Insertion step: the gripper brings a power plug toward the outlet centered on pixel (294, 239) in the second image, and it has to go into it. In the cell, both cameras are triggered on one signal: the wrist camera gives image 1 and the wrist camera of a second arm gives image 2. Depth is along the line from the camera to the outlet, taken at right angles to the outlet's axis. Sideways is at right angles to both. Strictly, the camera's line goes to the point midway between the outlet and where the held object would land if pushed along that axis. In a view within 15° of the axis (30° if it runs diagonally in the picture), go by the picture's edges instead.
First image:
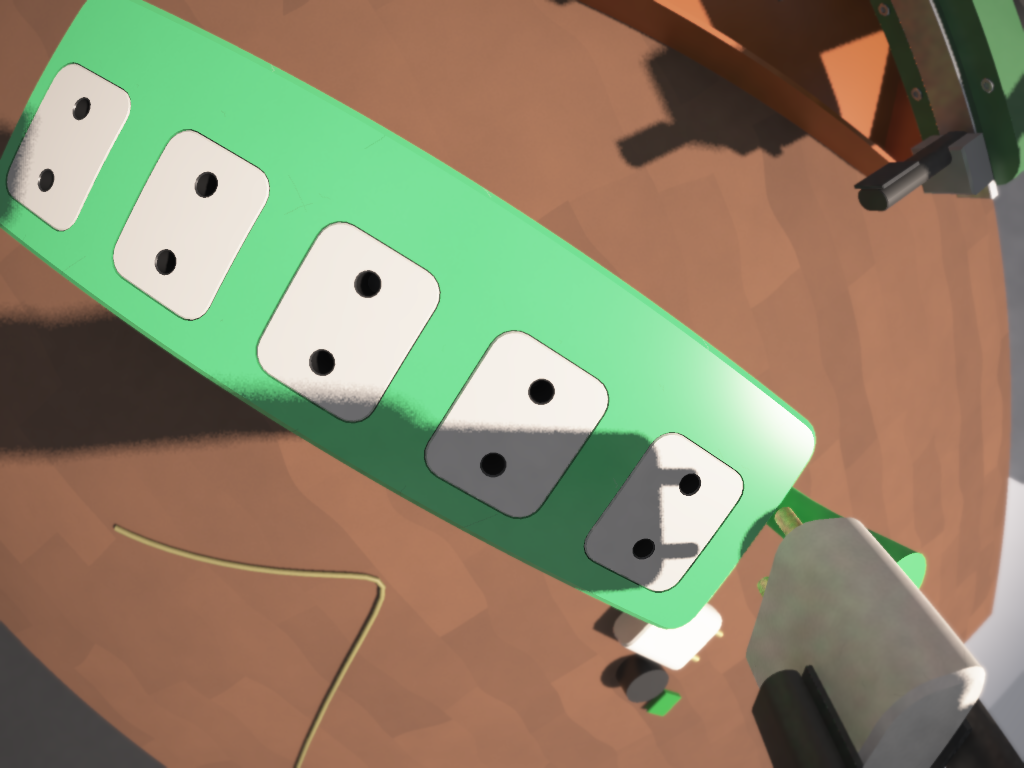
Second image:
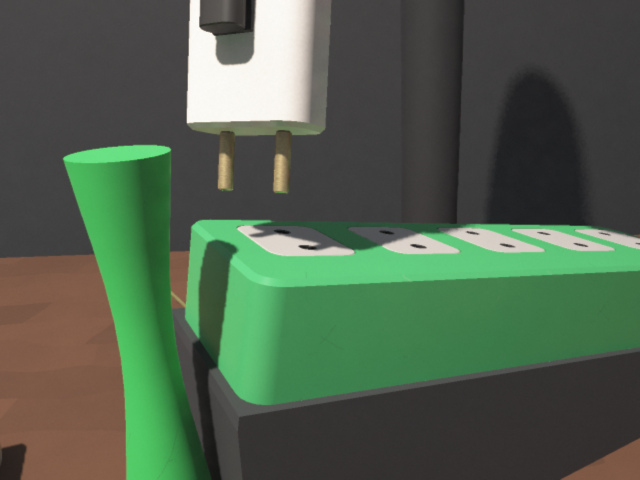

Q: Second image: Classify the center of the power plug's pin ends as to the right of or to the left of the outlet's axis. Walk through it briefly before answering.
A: Tip at (252, 191), outlet at (294, 239)
Gap along the axis ≈ 16.2 mm
Pushed straight in, it lands at (247, 247)
Its miss has a component of 45.9 px to the left
Scale that way ≈ 3.31 px/mm
Offset = 45.9 / 3.31 = 13.9 mm
Final answer: left

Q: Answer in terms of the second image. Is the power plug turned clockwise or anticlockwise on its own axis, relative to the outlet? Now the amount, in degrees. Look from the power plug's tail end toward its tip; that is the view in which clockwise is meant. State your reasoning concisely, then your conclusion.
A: Across its tip, its midline runs from (219, 190) to (287, 193)
Matched to the outlet, that would run from (238, 191) to (268, 192)
So it's rolled about 33° anticlockwise
Final answer: 33° anticlockwise

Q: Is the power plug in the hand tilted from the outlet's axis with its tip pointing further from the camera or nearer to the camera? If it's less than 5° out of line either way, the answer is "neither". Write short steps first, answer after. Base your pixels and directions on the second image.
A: If it were straight, the power plug would be seen about 81° from end-on
It's seen about 90° from end-on
Its tail end leans 90 - 81 = 9° further from the camera, so its tip points nearer to the camera
Final answer: nearer

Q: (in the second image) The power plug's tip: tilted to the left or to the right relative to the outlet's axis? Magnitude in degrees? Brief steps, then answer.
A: Tip at (252, 191)
50 mm back along its center line: (259, 8)
If it were straight, that would be at (271, 2)
The difference has a component of 12.5 px to the left
At about 3.77 px/mm, that's 12.5 / 3.77 = 3.3 mm
Its tail end leans asin(3.3 / 50) = 4° that way, so its tip points to the right
Final answer: 4° right

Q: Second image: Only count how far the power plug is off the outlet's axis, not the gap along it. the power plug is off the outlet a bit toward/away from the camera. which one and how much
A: toward, 15.9 mm

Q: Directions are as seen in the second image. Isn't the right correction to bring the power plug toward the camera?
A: No
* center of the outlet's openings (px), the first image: (667, 517)
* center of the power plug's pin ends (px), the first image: (773, 549)
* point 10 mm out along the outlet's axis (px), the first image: (682, 535)
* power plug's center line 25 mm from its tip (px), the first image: (818, 621)
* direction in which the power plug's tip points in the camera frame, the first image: [0.00, -0.33, 0.94]
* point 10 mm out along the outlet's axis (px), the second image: (297, 208)
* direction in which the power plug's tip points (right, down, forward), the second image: [-0.05, 1.00, 0.08]
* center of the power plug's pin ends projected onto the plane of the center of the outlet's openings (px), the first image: (742, 521)

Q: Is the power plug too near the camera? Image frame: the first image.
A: No

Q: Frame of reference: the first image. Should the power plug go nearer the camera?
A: Yes
